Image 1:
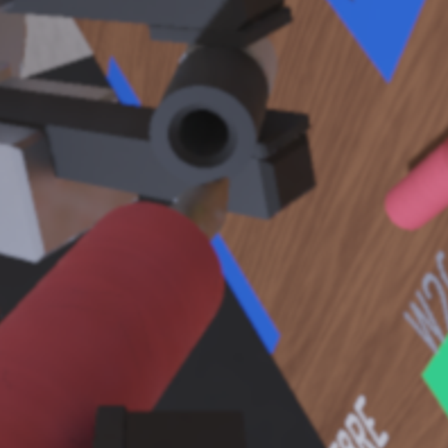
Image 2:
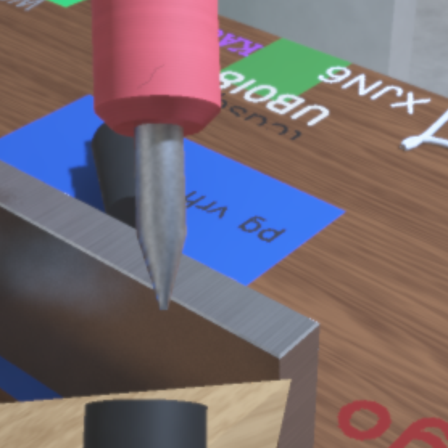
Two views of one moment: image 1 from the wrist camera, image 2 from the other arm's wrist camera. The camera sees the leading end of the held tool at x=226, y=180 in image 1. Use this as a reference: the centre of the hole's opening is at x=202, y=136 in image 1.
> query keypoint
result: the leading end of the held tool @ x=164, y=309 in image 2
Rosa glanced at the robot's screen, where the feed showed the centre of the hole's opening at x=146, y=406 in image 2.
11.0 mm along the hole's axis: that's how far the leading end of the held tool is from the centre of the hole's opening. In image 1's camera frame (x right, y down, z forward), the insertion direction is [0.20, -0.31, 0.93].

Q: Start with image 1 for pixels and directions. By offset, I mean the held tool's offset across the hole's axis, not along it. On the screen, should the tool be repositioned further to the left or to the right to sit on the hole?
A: It should be repositioned further to the left.
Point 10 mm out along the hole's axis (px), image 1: x=188, y=171
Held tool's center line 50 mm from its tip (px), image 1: x=22, y=434
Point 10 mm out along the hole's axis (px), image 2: x=150, y=310
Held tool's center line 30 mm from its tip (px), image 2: x=155, y=41
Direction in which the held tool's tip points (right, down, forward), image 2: [0.04, 1.00, -0.09]
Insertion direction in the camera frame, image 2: [0.00, 0.97, -0.26]
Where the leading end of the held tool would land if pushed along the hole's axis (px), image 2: x=160, y=411
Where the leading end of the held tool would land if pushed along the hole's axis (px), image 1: x=238, y=140
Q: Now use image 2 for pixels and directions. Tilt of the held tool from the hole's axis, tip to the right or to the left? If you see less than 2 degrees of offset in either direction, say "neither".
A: Right
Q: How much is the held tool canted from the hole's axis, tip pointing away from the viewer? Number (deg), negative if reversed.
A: 9.8
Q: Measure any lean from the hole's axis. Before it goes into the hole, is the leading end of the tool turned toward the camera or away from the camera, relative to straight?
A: away
